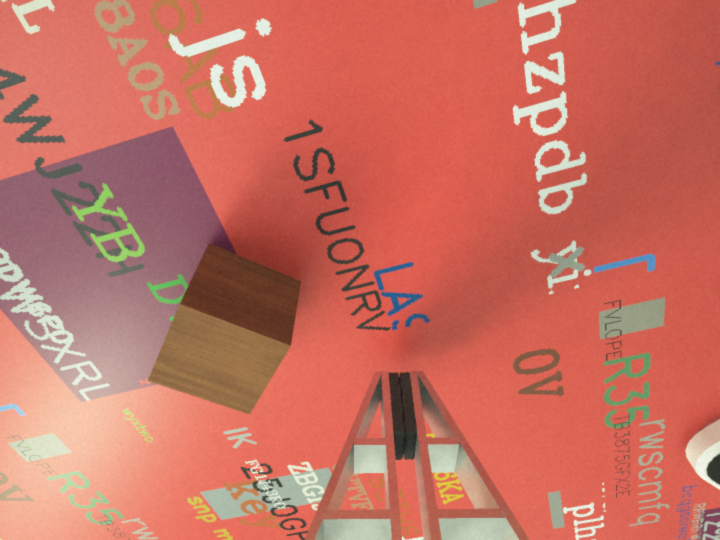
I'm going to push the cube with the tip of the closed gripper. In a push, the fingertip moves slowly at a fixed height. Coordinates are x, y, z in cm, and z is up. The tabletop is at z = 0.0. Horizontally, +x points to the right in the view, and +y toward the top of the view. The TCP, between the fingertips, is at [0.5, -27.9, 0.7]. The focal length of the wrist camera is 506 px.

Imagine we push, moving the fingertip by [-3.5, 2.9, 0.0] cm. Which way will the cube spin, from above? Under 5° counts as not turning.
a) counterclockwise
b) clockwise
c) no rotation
a
